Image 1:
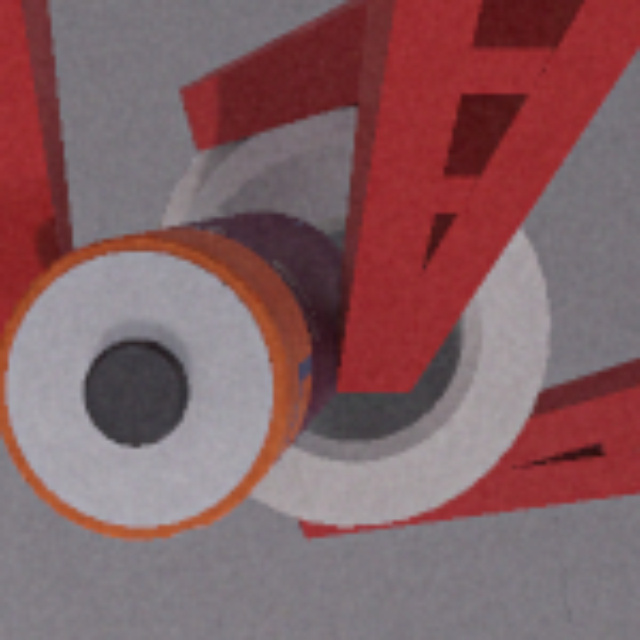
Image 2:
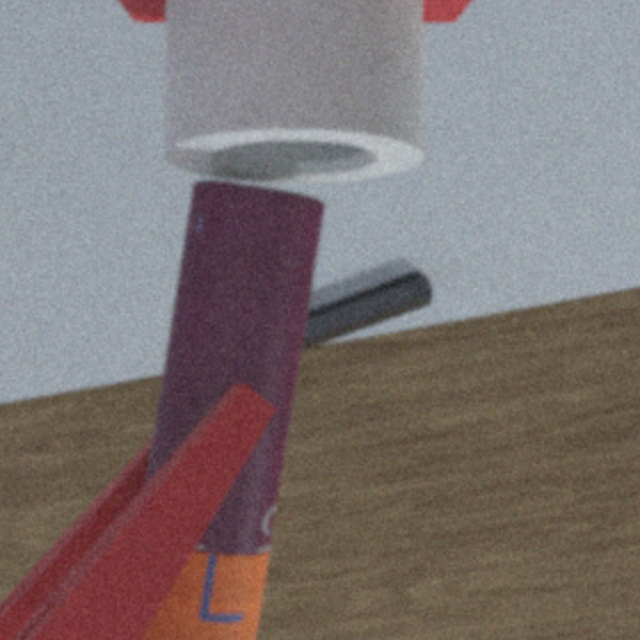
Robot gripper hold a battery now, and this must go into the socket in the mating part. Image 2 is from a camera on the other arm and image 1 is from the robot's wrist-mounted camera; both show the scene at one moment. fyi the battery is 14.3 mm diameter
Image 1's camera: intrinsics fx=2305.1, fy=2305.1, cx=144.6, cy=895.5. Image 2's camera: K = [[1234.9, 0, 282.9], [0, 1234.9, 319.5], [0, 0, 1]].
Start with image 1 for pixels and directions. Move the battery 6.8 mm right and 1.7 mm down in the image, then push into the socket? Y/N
No. Swing the battery's tail end 7.9° right and 6.9° down in the image, pivoting on its tip. Then make that move, and slide it straight in.
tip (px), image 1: (259, 320)
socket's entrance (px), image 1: (358, 340)
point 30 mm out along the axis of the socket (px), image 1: (389, 445)
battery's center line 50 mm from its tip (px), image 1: (138, 391)
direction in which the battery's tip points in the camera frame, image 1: [0.16, -0.30, 0.94]
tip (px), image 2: (259, 190)
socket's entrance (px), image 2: (293, 158)
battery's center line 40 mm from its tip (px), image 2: (200, 558)
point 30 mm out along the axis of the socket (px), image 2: (292, 455)
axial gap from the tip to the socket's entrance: 2.1 mm
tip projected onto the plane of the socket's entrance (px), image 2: (260, 170)
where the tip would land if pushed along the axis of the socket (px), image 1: (259, 314)
